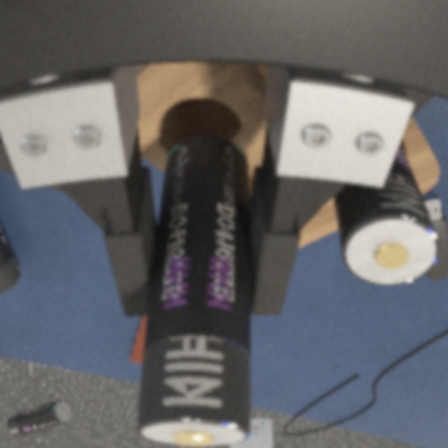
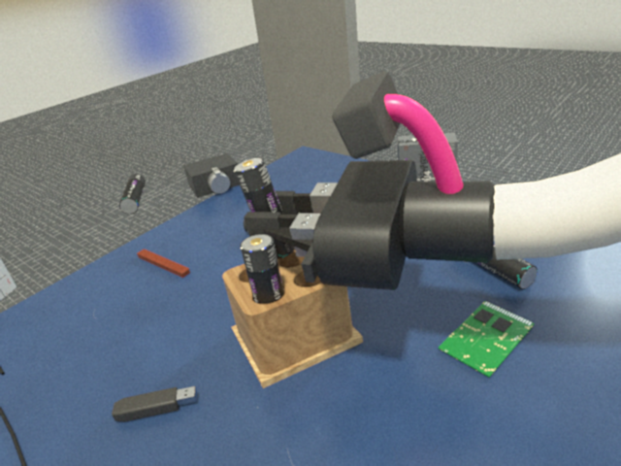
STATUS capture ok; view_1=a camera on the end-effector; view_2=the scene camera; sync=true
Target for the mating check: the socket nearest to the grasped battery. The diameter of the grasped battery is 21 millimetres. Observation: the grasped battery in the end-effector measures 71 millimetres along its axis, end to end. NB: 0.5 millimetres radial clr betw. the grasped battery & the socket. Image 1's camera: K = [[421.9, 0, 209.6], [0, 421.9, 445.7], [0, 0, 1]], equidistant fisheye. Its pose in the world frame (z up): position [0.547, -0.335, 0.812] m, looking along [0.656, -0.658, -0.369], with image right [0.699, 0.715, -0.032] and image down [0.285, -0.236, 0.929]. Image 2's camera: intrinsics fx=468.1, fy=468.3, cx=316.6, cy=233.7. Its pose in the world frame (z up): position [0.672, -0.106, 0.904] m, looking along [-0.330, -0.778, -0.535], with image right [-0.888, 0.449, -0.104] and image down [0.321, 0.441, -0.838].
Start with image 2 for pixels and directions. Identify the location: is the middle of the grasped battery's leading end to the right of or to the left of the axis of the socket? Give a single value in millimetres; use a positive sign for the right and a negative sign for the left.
-5.8
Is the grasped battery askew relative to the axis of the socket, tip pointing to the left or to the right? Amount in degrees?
8.6 degrees right
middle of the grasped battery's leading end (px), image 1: (207, 165)
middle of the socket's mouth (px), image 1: (200, 134)
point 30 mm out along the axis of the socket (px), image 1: (186, 200)
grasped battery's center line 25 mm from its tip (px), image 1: (203, 237)
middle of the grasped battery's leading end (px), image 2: (282, 251)
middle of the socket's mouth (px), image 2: (291, 259)
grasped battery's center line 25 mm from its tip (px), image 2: (270, 222)
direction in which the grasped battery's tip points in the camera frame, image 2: [0.28, 0.84, 0.46]
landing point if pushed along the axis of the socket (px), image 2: (283, 260)
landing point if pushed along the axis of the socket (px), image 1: (210, 150)
